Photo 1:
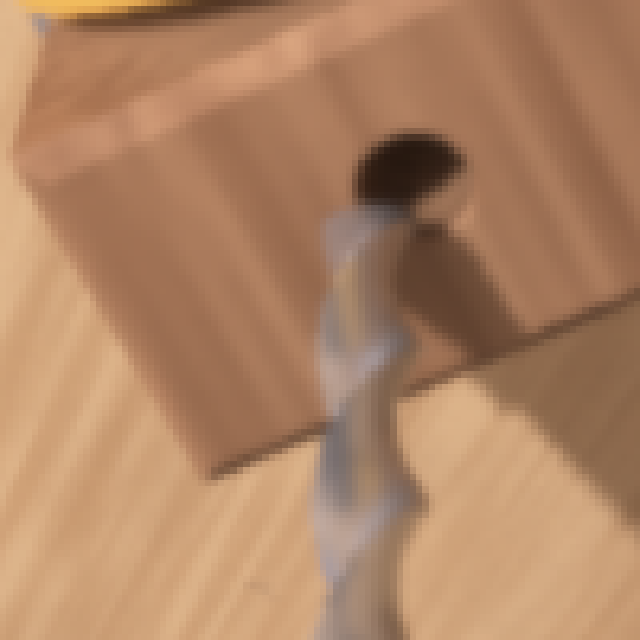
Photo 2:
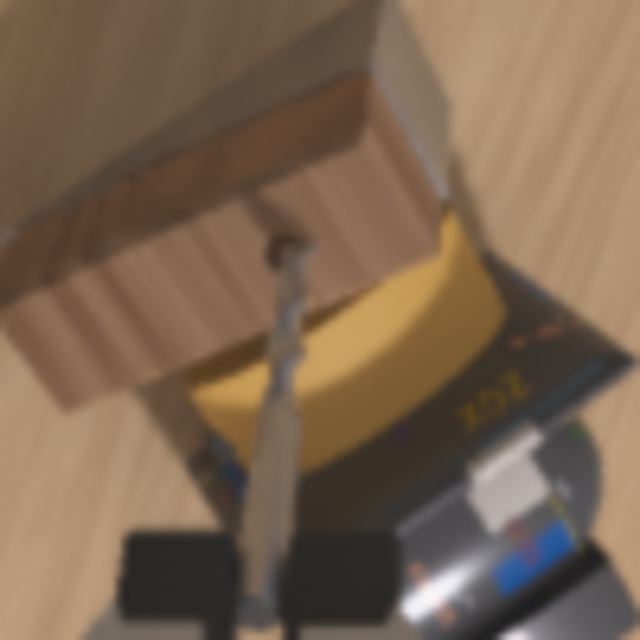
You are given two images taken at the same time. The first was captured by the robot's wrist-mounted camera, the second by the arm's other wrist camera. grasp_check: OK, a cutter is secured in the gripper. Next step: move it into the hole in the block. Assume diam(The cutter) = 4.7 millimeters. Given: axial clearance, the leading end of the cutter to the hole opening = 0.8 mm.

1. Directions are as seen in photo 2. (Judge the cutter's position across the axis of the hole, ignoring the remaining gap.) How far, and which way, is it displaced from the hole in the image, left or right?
2 mm right

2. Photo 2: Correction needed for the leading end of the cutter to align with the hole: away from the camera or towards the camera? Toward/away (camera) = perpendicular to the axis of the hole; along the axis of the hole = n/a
away

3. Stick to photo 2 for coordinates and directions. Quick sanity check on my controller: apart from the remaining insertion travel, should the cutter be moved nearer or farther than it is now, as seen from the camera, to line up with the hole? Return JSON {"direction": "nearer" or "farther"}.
{"direction": "farther"}
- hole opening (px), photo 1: (415, 189)
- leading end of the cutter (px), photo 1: (371, 225)
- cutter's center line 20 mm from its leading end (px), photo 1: (371, 456)
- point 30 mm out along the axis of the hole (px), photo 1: (429, 560)
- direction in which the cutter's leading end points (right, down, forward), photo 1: [0.00, -0.36, 0.93]
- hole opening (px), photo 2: (283, 256)
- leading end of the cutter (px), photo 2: (299, 248)
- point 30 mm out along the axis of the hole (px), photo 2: (264, 396)
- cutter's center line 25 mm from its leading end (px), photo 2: (286, 362)
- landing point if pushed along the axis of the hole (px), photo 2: (300, 245)
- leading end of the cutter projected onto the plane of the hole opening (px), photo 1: (371, 217)

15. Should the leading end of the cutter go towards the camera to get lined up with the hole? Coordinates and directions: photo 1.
yes
